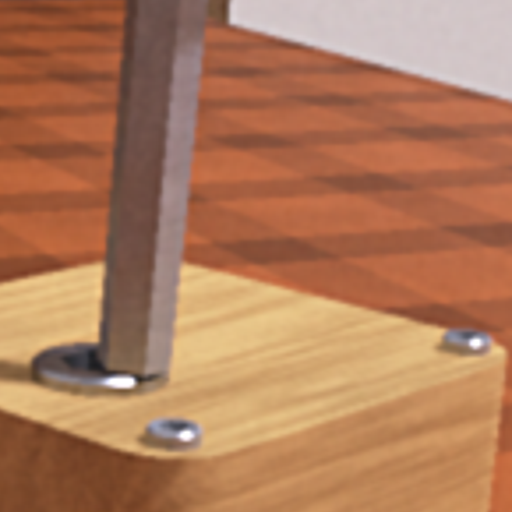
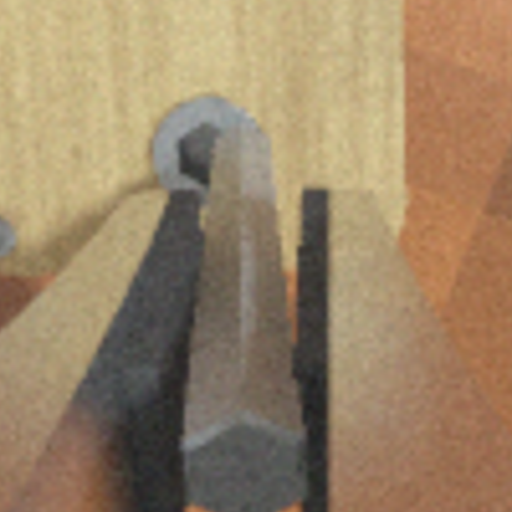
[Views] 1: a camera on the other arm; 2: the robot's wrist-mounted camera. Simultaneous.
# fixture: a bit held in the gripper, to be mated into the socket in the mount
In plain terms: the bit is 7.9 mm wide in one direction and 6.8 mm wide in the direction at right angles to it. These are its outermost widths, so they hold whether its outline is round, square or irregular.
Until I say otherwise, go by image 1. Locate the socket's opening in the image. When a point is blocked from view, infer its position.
(99, 360)
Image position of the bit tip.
(133, 366)
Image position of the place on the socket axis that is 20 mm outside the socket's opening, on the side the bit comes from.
(107, 169)
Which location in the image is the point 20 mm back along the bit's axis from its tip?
(150, 175)
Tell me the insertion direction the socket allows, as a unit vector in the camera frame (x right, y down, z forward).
[-0.03, 0.93, 0.38]
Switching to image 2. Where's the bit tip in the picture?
(243, 152)
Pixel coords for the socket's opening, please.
(207, 155)
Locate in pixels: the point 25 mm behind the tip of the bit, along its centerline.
(242, 205)
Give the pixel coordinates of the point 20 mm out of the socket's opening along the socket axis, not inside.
(187, 192)
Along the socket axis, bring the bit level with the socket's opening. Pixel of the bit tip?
(243, 151)
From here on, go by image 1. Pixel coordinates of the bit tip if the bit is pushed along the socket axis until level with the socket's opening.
(133, 370)
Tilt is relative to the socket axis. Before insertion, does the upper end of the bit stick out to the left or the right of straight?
right
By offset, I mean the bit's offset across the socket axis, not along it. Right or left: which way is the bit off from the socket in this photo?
It's off to the right.
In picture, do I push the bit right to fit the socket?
No
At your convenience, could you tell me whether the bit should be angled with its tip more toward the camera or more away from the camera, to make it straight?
Toward
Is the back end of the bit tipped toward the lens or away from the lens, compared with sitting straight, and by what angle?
Toward the lens, 4°
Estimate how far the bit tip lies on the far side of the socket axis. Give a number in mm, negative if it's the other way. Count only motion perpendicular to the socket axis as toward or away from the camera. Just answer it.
-2.9
